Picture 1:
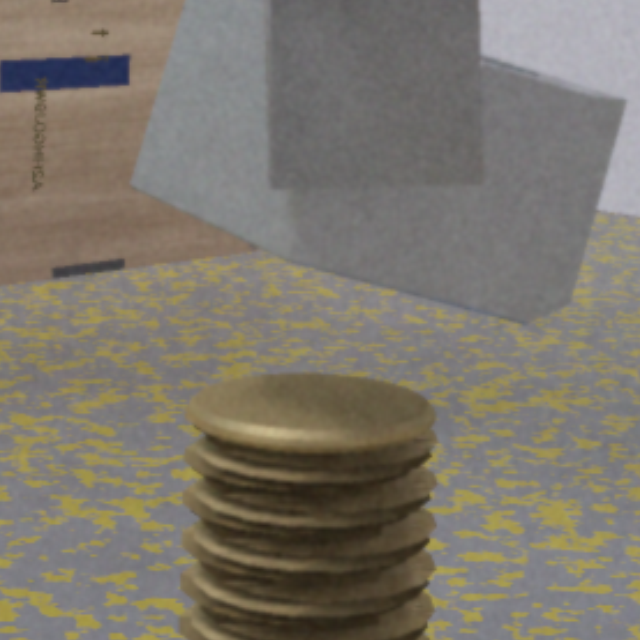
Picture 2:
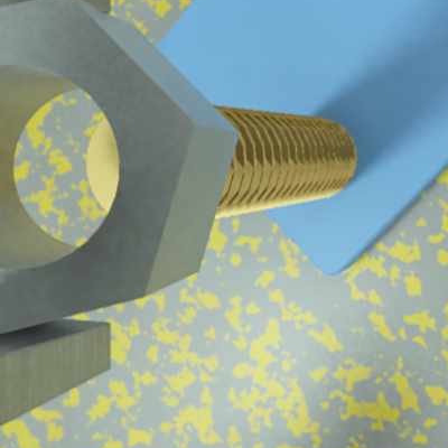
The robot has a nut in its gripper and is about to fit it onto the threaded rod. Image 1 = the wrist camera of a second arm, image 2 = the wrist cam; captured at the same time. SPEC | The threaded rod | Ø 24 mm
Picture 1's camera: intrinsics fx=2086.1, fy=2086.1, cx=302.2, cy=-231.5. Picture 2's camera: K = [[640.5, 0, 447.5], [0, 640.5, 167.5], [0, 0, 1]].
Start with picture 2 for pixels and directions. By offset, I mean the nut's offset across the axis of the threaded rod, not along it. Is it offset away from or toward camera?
Toward

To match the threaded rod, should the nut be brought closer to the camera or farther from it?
Farther

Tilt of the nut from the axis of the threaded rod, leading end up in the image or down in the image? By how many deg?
1° down

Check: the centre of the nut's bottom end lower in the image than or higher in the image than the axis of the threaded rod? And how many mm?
0.3 mm lower

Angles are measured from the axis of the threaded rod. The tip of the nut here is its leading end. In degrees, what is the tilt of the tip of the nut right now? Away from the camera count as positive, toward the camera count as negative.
+15°

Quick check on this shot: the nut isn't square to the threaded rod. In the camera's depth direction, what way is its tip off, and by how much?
Away from the camera, 15°
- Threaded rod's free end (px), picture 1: (312, 400)
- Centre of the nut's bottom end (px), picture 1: (354, 248)
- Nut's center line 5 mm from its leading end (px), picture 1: (369, 196)
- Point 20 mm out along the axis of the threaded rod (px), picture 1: (317, 184)
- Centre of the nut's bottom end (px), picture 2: (97, 167)
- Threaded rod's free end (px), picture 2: (139, 164)
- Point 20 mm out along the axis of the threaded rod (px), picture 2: (46, 167)
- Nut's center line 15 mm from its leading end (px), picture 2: (40, 167)
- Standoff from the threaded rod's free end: 14.2 mm
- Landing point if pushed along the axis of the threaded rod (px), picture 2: (157, 165)
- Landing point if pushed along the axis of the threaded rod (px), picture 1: (350, 401)
